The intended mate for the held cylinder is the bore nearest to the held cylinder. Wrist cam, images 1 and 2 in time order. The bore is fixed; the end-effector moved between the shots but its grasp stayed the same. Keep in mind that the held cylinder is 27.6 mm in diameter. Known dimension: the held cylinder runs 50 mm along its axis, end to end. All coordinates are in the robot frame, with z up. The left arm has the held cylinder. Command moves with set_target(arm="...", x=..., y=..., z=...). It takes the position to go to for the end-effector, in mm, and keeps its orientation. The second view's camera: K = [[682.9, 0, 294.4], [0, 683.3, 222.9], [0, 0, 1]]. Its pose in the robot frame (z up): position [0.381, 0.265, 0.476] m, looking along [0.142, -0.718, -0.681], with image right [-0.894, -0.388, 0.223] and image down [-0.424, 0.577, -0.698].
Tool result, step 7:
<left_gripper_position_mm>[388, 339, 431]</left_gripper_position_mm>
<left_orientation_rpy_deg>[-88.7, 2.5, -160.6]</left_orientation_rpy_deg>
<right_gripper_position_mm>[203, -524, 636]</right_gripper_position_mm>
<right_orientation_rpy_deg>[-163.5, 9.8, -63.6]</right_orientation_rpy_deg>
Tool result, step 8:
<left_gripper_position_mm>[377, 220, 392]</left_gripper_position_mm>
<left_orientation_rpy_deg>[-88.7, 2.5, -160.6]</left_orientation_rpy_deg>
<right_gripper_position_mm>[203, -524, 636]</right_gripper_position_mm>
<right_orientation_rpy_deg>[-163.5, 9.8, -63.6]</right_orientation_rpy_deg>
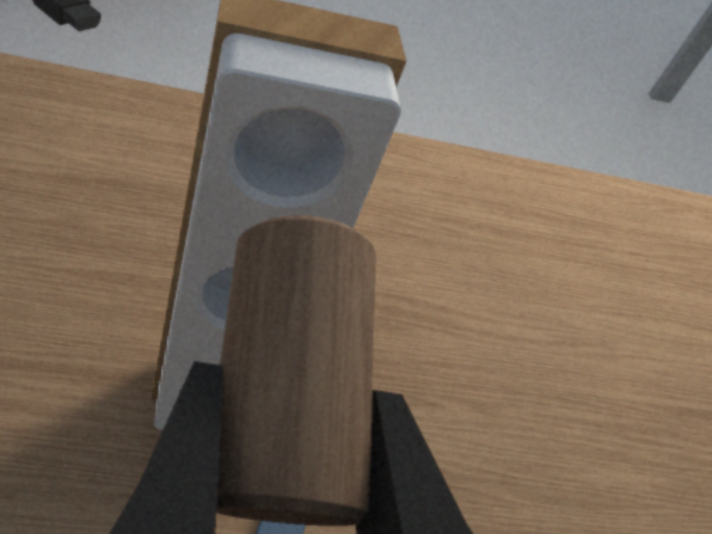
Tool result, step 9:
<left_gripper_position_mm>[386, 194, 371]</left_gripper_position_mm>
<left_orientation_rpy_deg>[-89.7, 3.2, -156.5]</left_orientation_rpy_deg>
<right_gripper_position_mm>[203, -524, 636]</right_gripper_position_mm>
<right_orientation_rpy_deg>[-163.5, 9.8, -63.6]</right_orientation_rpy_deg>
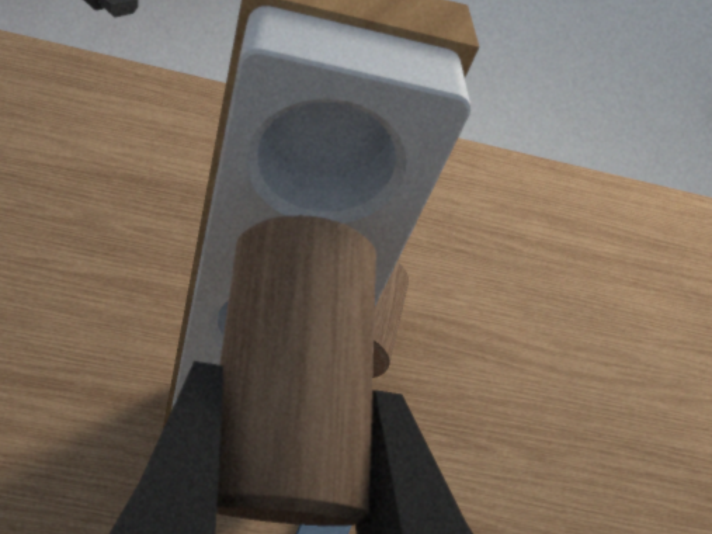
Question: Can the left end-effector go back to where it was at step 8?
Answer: set_target(arm="left", x=377, y=220, z=392)
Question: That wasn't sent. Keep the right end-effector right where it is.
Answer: set_target(arm="right", x=203, y=-524, z=636)
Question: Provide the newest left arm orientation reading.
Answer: [-89.7, 3.2, -156.5]
